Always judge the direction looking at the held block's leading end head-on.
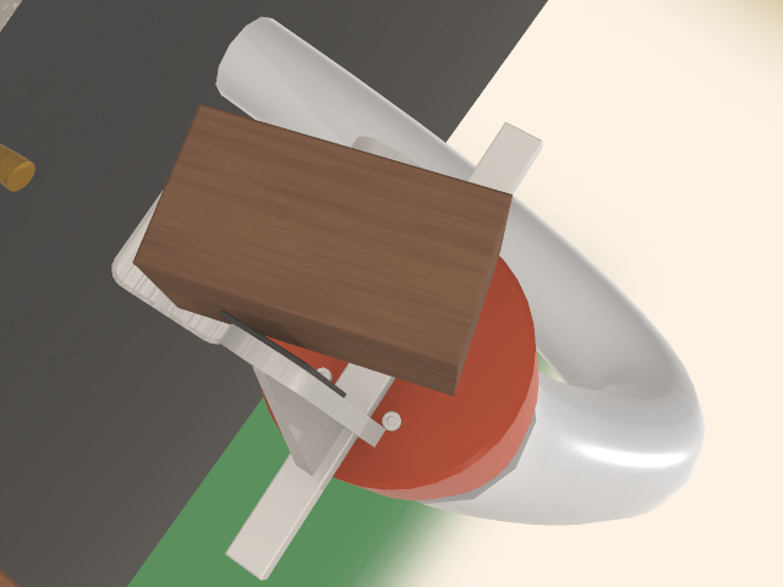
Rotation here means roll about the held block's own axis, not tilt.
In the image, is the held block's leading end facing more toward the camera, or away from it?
Toward

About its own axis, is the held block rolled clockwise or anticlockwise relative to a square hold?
Anticlockwise
